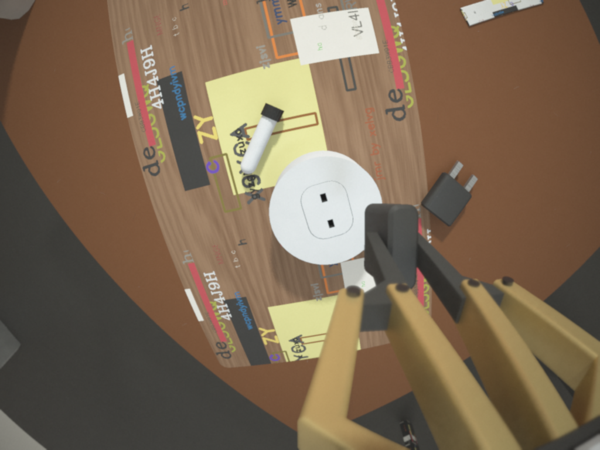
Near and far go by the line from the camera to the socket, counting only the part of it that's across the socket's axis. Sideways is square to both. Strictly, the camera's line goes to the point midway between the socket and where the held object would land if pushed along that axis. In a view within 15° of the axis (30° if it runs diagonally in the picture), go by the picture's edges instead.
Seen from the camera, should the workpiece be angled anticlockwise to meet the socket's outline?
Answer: Yes

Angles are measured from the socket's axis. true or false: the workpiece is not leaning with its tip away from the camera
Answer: false

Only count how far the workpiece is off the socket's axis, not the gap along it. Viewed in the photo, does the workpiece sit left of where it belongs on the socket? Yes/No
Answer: No

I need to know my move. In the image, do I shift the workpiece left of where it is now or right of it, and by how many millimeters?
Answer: Left of it, 19 mm

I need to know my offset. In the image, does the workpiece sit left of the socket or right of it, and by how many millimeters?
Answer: Right of it, 19 mm

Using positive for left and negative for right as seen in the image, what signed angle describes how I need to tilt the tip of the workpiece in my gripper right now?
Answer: -10°
